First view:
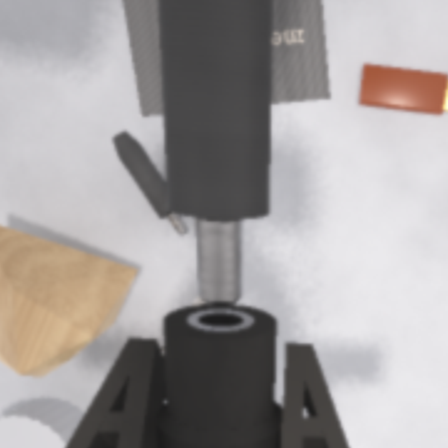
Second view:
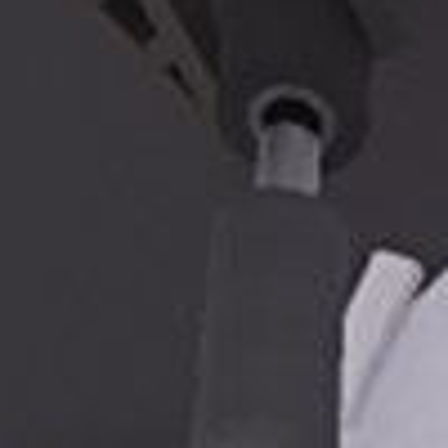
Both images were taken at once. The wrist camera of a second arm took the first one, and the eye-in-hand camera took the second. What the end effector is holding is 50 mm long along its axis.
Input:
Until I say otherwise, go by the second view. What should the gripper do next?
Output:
It's lined up and straight, so slide it straight in.
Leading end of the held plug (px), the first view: (220, 301)
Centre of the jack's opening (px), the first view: (221, 320)
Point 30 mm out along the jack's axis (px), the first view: (217, 50)
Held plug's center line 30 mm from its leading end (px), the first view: (216, 23)
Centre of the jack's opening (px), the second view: (292, 121)
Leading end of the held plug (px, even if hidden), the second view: (289, 140)
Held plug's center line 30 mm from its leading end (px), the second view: (268, 420)
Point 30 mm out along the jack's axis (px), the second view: (271, 395)
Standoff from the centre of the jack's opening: 2.5 mm
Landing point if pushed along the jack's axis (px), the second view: (291, 120)
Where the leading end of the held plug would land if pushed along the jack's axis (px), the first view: (220, 320)
